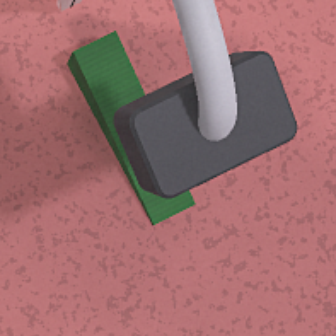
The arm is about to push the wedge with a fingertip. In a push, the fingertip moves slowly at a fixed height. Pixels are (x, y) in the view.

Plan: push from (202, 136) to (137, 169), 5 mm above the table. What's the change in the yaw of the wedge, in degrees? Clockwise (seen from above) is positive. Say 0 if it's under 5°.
27
